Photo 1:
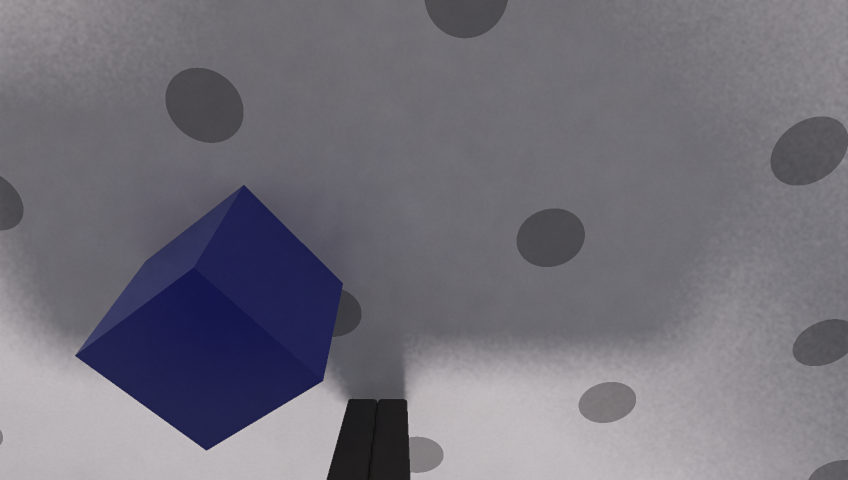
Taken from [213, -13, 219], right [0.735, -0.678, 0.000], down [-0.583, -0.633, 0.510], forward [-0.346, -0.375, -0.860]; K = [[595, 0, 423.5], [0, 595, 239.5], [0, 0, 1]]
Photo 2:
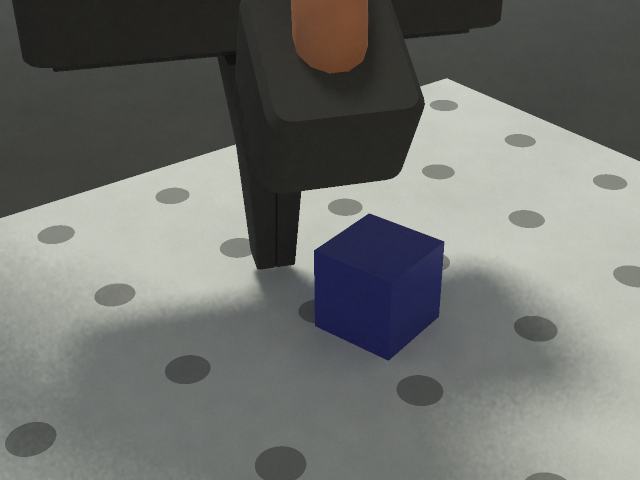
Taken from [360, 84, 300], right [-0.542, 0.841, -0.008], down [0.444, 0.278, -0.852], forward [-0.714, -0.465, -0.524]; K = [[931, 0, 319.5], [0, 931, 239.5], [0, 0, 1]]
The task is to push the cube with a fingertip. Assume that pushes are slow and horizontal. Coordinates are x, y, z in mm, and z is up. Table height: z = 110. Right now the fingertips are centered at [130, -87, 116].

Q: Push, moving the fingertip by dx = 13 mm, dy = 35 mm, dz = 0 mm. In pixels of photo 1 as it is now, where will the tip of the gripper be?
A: [307, 303]

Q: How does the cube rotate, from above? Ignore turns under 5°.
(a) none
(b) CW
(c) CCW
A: c
